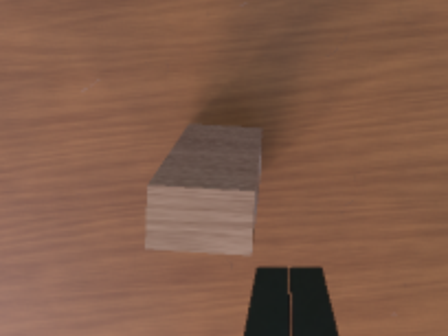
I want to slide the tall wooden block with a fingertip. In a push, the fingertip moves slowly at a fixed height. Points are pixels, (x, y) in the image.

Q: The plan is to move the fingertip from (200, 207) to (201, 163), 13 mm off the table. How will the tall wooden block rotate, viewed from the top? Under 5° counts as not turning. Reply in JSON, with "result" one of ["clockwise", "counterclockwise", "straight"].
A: {"result": "clockwise"}

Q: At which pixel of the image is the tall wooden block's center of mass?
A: (214, 177)

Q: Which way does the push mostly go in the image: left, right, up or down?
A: up
